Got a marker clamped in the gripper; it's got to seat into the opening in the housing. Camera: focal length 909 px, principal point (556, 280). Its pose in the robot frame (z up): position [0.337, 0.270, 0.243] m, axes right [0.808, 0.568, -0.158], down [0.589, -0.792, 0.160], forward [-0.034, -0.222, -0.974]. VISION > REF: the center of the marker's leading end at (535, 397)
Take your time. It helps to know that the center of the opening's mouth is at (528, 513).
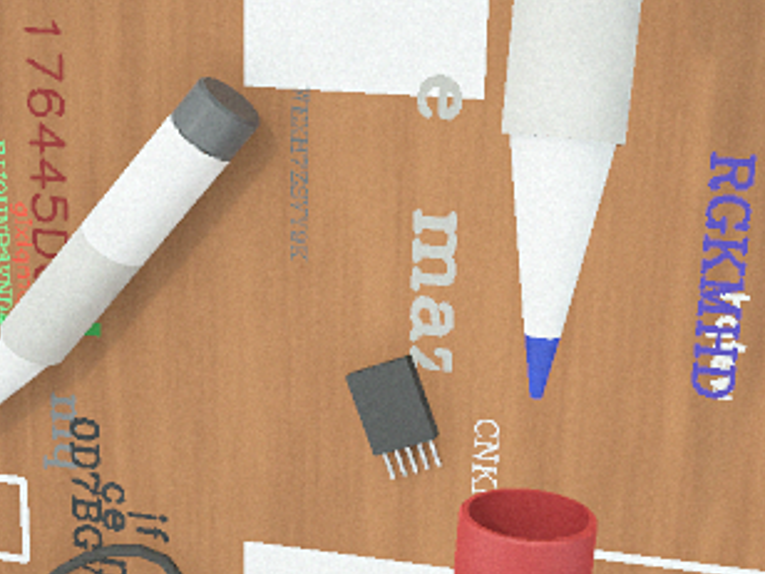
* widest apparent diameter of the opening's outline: 122 px
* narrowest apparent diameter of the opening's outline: 47 px
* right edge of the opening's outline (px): (589, 519)
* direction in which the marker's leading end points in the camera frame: [-0.11, 0.99, 0.14]
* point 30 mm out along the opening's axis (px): (548, 324)
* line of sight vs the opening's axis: 68°
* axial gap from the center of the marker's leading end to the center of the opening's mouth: 18 mm
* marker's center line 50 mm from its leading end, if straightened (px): (569, 68)
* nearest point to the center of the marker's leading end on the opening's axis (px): (540, 400)
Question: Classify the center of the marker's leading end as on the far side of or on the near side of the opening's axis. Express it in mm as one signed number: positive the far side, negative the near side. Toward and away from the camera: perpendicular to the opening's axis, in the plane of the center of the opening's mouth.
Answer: 2
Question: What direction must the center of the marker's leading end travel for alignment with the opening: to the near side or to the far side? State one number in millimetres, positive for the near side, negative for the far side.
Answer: 2
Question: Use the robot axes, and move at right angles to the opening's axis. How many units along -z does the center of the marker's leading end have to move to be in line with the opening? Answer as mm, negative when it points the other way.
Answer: -1
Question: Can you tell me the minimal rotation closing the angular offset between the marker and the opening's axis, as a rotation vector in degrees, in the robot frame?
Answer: [0, 0, 0]
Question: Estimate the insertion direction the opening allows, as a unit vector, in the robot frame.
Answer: [0.49, -0.87, 0.04]
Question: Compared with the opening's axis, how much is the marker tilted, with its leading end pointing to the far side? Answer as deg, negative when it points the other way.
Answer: 0
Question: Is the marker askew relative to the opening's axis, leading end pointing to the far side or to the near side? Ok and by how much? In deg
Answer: 0°
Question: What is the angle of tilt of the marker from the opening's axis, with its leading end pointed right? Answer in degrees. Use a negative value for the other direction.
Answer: 0
